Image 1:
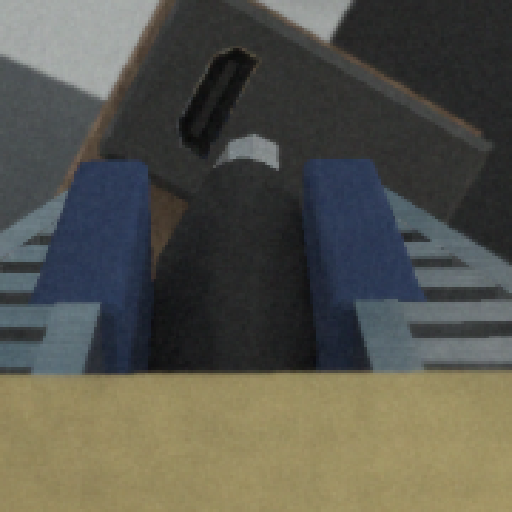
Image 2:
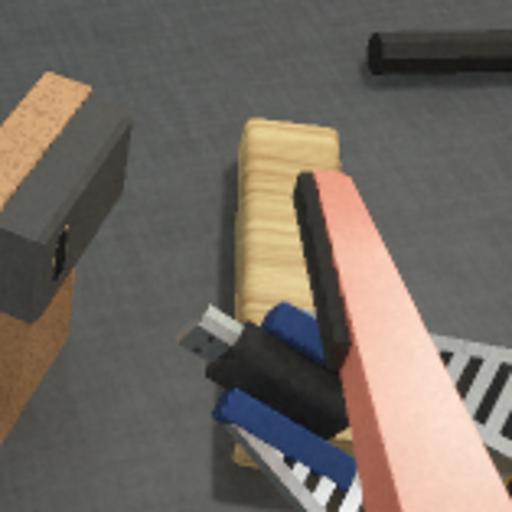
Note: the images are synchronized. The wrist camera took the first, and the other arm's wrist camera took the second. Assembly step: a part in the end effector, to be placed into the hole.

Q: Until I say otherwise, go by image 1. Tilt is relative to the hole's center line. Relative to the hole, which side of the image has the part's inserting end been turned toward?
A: Right
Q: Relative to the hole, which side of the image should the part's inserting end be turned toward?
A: Left
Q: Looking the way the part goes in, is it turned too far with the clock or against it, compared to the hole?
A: Against it
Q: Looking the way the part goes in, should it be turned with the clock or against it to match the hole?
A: With it
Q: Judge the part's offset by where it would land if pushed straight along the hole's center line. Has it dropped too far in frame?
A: Yes
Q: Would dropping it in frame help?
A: No
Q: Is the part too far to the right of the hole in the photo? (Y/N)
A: N
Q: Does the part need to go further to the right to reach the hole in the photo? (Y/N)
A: Y
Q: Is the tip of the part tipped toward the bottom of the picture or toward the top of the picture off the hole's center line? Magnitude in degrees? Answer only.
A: Up, 20°
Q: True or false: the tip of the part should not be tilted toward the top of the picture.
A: True
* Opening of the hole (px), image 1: (214,99)
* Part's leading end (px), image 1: (225,186)
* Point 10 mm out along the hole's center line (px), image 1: (222,108)
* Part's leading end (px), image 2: (190,325)
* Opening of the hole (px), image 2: (59,256)
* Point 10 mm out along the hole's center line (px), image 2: (101,273)
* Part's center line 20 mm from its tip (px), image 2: (269,374)
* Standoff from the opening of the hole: 31 mm
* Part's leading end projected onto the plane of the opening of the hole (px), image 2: (60,271)
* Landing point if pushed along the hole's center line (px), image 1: (198,141)
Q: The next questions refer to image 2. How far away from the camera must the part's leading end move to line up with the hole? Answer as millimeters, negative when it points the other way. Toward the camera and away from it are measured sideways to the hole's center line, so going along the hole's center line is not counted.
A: -5
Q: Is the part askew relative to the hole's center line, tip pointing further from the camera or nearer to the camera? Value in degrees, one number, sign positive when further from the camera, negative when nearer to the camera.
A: -19
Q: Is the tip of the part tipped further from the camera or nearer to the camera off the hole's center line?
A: Nearer
